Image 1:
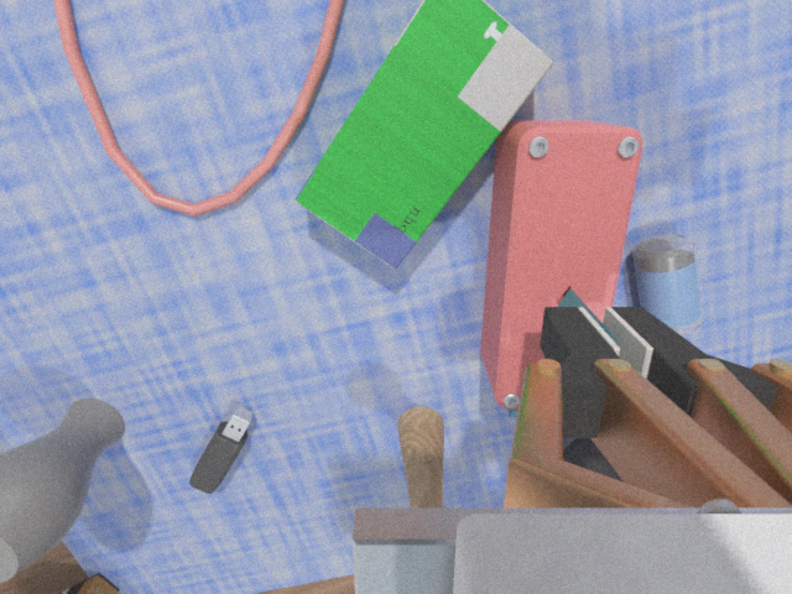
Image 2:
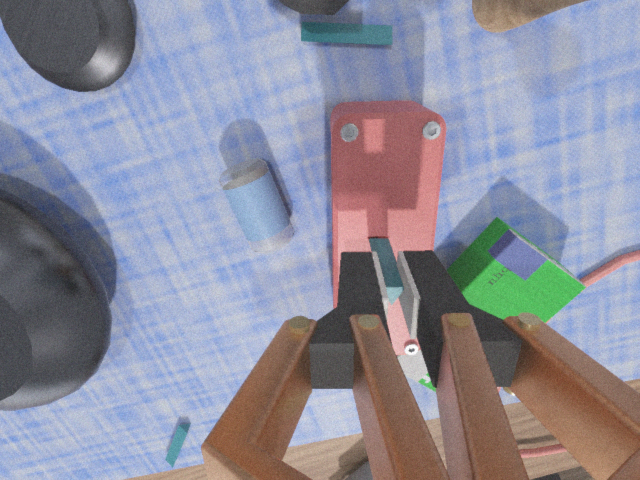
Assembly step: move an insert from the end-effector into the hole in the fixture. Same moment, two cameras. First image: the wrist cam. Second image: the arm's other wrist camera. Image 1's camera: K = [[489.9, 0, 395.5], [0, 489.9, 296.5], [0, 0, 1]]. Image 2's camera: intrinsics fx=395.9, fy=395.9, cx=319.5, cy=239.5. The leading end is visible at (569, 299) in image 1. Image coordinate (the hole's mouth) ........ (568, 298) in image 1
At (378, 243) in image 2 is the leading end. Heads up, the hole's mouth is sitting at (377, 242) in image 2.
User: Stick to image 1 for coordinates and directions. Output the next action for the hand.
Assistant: It's lined up and straight, so slide it straight in.
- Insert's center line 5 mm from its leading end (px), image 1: (574, 305)
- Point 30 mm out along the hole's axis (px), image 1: (603, 341)
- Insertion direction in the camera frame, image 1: [0.00, -0.39, 0.92]
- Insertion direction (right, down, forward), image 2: [0.01, -0.43, 0.90]
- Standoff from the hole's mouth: 1 mm
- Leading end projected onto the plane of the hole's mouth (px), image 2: (377, 242)
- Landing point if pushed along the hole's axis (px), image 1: (568, 298)
